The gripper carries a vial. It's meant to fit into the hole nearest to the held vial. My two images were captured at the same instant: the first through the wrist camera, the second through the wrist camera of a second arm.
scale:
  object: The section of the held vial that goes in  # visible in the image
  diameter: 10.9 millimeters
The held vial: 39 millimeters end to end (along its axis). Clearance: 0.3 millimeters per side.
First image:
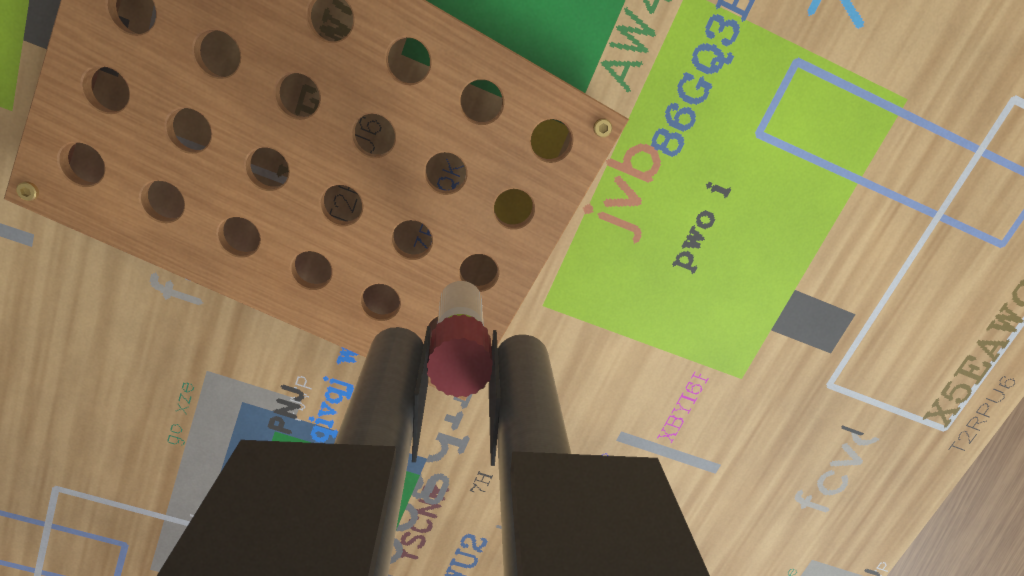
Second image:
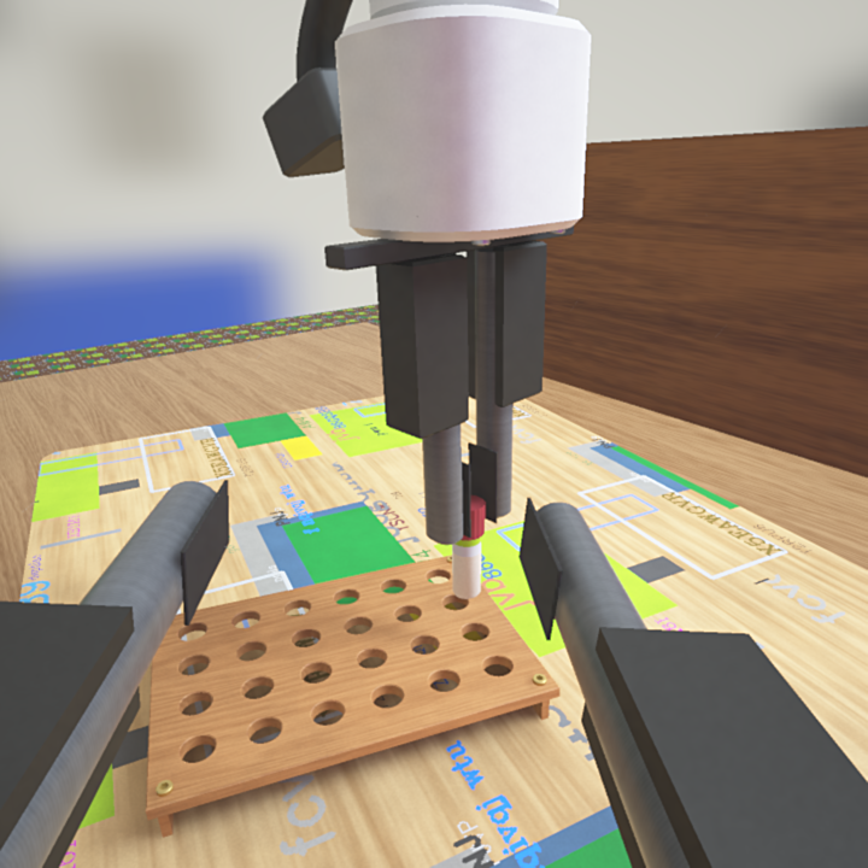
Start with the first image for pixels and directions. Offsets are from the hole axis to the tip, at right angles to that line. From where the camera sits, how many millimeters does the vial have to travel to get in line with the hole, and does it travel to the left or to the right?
4.9 mm, to the right
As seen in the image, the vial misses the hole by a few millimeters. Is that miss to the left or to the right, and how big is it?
To the left, 4.9 mm
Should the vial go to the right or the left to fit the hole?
It should go to the right.
